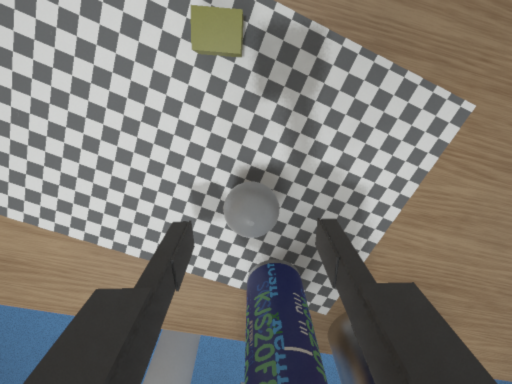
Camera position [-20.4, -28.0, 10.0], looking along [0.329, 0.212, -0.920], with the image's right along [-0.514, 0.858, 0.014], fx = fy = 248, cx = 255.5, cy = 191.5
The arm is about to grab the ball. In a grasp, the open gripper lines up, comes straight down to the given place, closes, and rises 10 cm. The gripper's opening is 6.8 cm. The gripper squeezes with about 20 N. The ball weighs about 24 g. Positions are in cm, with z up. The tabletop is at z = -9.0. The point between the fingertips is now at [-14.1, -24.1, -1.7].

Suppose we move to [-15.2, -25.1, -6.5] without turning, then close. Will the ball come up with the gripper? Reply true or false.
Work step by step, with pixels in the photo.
Open fingertips: [202, 179] and [297, 178]
Their height above the table: 2.5 cm
Way in: clear.
The fingers overlap it by 0.9 cm from their tips.
They meet a corner or a slope.
That's too steep for friction to hold.
Answer: false

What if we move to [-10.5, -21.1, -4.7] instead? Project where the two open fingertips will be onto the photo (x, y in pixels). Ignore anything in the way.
[218, 265] and [311, 263]

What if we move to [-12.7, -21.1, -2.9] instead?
[231, 260] and [337, 258]
